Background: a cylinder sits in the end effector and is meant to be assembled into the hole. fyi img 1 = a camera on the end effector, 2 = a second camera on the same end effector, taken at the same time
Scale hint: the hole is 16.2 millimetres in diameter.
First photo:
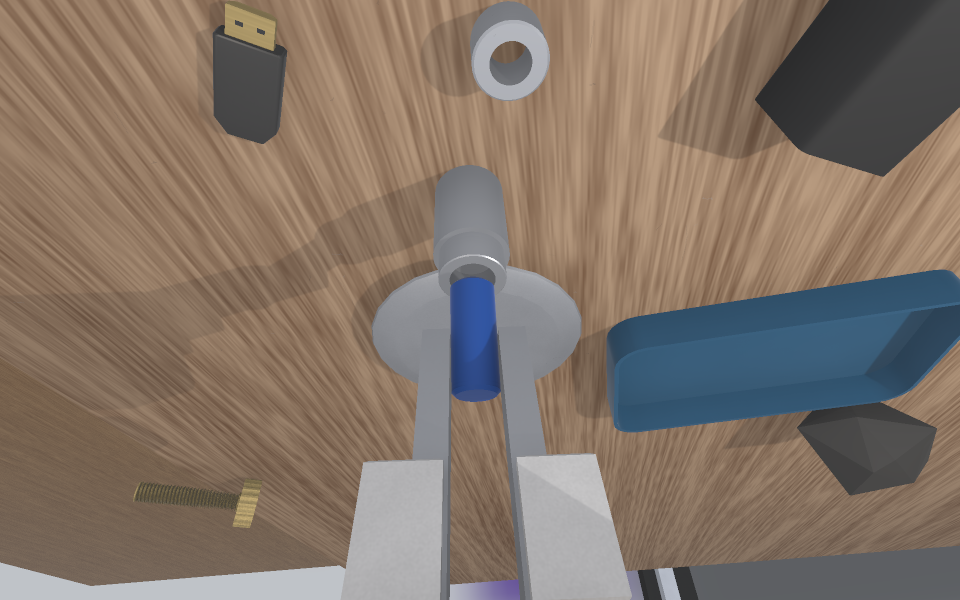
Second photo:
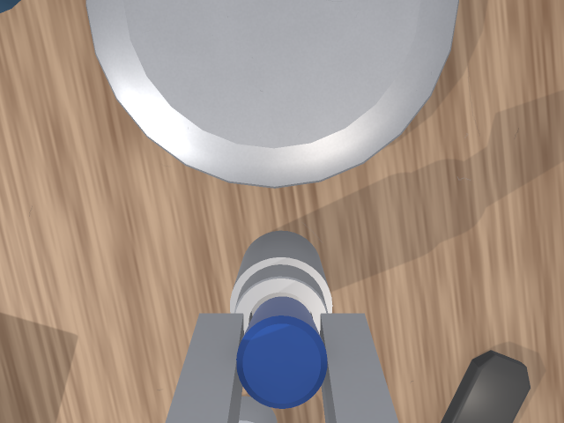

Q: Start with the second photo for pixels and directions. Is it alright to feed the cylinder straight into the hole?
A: Not yet. Swing the cylinder's rear end 13.4 degrees farther from the camera, pivoting on its leading end. Then slide it straight in.
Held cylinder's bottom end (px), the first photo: (471, 286)
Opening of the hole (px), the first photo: (472, 280)
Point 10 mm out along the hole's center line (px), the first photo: (473, 301)
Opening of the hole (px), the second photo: (280, 323)
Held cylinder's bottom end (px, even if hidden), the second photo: (282, 327)
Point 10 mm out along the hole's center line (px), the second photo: (280, 339)
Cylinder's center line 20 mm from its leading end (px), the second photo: (282, 342)
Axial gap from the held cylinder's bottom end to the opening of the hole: 2.8 mm
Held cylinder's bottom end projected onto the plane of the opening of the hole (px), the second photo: (282, 323)
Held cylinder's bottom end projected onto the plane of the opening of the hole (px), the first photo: (471, 280)
